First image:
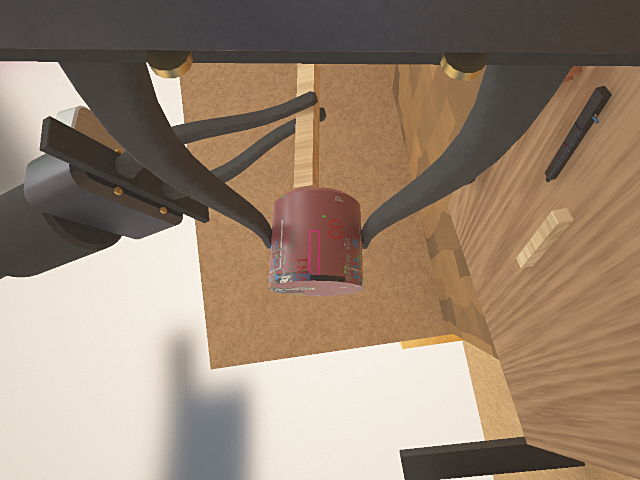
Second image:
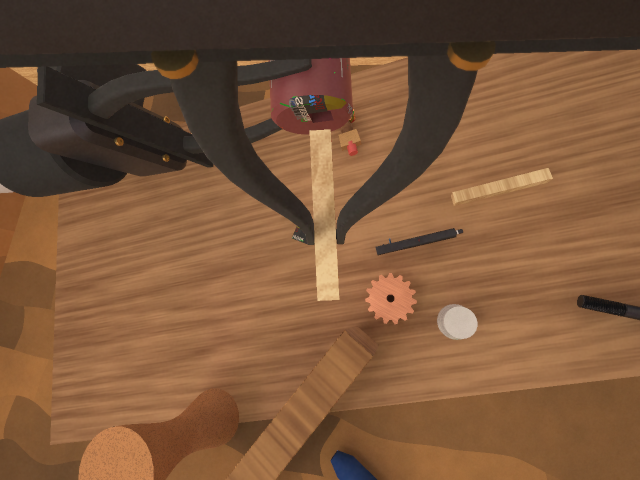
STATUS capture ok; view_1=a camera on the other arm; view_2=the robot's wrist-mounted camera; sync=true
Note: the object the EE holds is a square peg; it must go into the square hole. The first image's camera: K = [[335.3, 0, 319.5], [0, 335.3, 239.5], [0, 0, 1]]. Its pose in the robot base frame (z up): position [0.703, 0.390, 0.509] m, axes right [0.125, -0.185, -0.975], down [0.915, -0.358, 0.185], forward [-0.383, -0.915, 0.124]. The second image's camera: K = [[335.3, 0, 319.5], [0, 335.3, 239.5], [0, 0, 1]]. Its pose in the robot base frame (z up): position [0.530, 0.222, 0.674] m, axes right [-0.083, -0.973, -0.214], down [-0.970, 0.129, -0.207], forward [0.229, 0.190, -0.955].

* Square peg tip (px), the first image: (306, 190)
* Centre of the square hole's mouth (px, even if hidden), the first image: (314, 208)
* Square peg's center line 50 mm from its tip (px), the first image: (308, 107)
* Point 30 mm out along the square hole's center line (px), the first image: (314, 155)
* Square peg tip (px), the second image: (320, 134)
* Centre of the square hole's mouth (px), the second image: (321, 117)
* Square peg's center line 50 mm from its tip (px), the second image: (325, 238)
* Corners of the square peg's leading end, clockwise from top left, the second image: (309, 130), (330, 129), (331, 137), (311, 138)
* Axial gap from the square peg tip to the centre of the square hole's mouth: 10 mm
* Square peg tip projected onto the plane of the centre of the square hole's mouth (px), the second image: (319, 113)
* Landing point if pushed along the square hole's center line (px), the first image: (306, 209)

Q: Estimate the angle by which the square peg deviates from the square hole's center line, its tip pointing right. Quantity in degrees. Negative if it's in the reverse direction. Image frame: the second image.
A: 0

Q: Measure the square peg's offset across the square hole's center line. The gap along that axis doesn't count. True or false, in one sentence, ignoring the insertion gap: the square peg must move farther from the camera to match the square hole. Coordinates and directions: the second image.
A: True, it must move farther from the camera.

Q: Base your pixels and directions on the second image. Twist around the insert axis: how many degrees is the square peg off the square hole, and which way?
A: 7°, clockwise

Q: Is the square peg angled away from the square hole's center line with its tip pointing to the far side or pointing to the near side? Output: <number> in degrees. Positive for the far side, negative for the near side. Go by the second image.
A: 0
